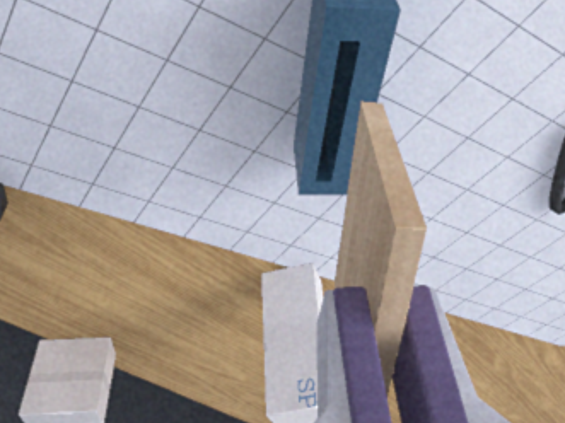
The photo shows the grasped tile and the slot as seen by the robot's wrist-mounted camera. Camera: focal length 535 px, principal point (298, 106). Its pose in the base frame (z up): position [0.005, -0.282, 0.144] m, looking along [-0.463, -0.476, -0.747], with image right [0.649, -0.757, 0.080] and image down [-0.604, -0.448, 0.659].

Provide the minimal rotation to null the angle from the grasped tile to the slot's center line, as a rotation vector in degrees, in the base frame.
[13, -9, 0]

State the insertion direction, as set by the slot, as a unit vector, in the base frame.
[0.00, 0.00, -1.00]

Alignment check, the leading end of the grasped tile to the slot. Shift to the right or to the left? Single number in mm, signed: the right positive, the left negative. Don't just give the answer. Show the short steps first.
Leading end at (356, 199), slot at (335, 119)
Gap along the axis ≈ 31.5 mm
Pushed straight in, it lands at (340, 122)
Its miss has a component of 4.6 px to the right
Scale that way ≈ 3.1 px/mm
Offset = 4.6 / 3.1 = 1.5 mm
Answer: -1.5

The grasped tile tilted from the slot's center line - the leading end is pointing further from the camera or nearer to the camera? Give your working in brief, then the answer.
If it were straight, the grasped tile would be seen about 52° from end-on
It's seen about 36° from end-on
Its tail end leans 52 - 36 = 16° nearer to the camera, so its leading end points further from the camera
Answer: Further

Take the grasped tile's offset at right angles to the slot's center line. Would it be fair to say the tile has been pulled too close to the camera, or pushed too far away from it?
pushed

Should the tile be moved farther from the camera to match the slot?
No

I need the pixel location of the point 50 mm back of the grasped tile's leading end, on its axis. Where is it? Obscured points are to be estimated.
(383, 349)

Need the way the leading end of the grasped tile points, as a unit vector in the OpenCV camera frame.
[-0.01, -0.43, 0.90]

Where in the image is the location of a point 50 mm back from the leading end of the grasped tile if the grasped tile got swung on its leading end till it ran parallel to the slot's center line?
(394, 386)
